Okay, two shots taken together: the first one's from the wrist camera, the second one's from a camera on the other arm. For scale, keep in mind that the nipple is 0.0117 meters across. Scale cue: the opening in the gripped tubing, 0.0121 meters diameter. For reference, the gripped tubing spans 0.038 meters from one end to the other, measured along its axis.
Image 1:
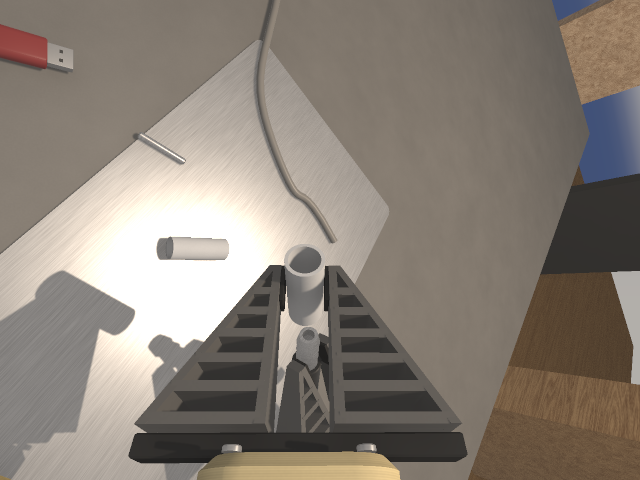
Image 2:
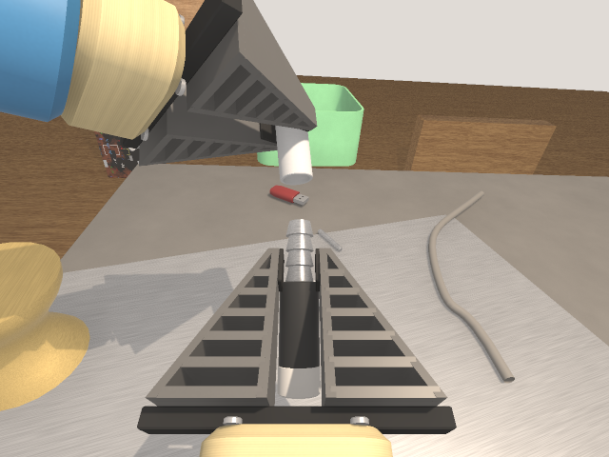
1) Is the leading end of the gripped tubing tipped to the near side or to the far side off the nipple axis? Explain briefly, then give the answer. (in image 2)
Leading end at (296, 179)
20 mm back along its center line: (292, 138)
If it were straight, that would be at (296, 139)
The difference has a component of 0.7 px to the near side
At about 1.08 px/mm, that's 0.7 / 1.08 = 0.6 mm
Its tail end leans asin(0.6 / 20) = 2° that way, so its leading end points to the far side
So: far side
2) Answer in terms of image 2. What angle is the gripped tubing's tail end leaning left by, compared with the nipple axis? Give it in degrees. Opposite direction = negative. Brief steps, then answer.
Leading end at (296, 179)
20 mm back along its center line: (292, 138)
If it were straight, that would be at (296, 139)
The difference has a component of 4.3 px left
At about 2.16 px/mm, that's 4.3 / 2.16 = 2.0 mm
Its tail end leans asin(2.0 / 20) = 6° that way, so its leading end points right
So: +6
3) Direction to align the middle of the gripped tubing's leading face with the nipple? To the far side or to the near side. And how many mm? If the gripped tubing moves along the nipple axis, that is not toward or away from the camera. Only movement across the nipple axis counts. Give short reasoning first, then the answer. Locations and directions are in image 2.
Image 2: leading end at (296, 179), nipple at (299, 222)
Image 1: leading end at (305, 310), nipple at (308, 335)
Let g be the gap along the axis, d the offset away from image 2's camera, and s the offset to the right in image 2
s ≈ -1.5 mm
In image 2 it looks 19.2 mm out along the axis: 0.97 g - 0.26 d = 19.2
In image 1 it looks -2.3 mm across the axis (right is positive): -0.8 d + 0.6 s = -2.3
Solving: g = 20.3 mm, d = 1.7 mm
So: near side, 1.7 mm
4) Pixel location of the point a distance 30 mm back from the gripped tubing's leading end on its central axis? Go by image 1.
(304, 271)
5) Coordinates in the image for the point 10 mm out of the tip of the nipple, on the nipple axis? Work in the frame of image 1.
(309, 323)
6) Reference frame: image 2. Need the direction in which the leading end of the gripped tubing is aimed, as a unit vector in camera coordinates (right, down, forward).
[0.10, 0.97, -0.22]
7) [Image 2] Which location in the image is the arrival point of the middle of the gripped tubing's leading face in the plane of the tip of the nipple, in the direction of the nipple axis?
(296, 223)
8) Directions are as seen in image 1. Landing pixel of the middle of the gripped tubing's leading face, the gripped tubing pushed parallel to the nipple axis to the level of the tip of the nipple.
(303, 335)
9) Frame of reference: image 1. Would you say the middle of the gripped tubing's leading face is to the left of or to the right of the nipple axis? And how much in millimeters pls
left, 2.3 mm
